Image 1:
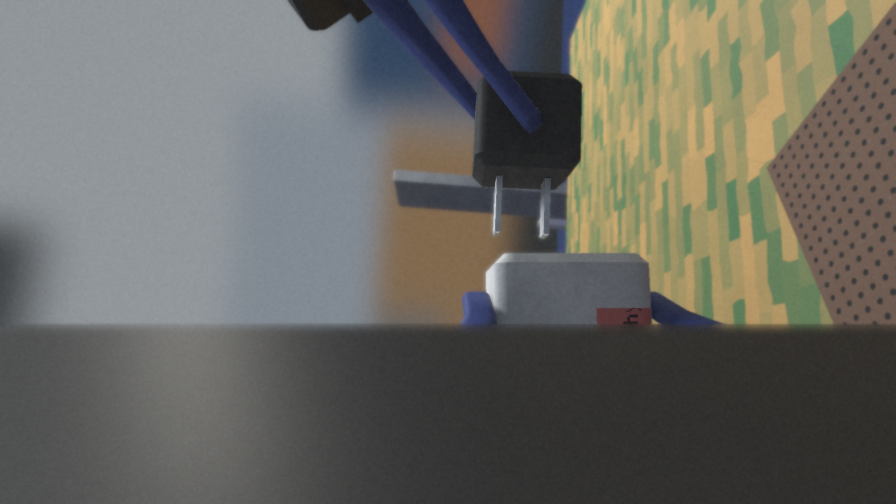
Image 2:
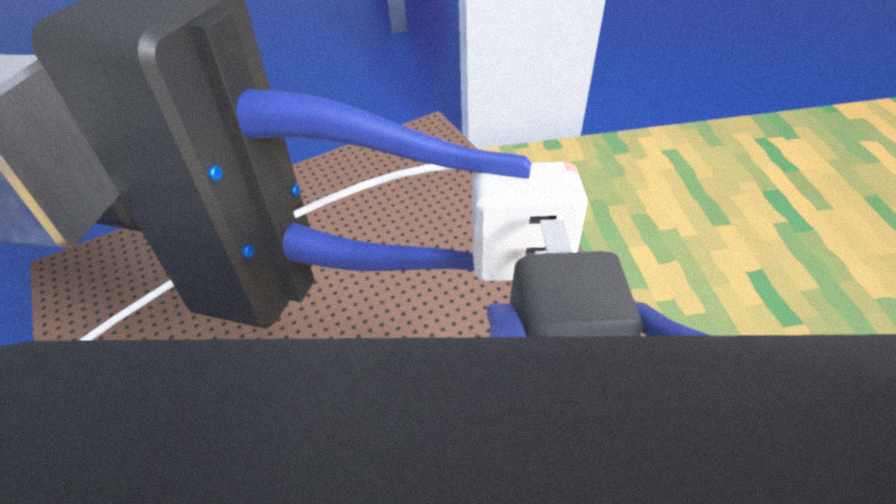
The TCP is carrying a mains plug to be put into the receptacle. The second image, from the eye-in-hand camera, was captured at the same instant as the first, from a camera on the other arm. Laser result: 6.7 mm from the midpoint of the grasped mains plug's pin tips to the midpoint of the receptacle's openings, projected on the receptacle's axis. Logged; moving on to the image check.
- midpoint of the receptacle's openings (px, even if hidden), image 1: x=542, y=261
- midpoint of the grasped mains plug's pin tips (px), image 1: x=520, y=236
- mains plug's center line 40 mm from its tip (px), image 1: x=525, y=93
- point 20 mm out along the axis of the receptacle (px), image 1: x=541, y=186
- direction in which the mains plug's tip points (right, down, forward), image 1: [-0.05, 0.99, -0.14]
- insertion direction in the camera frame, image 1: [0.00, 0.99, -0.12]
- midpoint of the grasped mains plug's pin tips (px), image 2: x=548, y=236
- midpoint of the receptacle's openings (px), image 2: x=540, y=235
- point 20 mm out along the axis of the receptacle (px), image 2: x=552, y=285
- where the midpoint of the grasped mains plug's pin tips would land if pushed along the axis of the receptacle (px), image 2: x=544, y=221
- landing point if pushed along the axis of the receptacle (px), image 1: x=520, y=261
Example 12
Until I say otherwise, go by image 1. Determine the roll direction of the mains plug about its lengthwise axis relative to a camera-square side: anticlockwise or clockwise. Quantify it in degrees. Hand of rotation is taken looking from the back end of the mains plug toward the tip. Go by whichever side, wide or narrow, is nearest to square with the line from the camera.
anticlockwise, 7°
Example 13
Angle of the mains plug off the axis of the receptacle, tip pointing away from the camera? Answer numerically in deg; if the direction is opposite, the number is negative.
-1
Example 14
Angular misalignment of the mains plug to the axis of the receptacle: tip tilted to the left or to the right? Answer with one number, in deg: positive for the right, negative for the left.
-3
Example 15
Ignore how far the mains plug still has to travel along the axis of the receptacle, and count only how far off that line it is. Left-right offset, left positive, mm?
5.7 mm
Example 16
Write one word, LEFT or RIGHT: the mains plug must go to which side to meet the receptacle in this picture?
RIGHT
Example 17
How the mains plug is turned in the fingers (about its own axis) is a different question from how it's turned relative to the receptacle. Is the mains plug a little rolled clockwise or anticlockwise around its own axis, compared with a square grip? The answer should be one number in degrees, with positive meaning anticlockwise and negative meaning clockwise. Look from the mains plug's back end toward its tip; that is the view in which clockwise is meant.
0
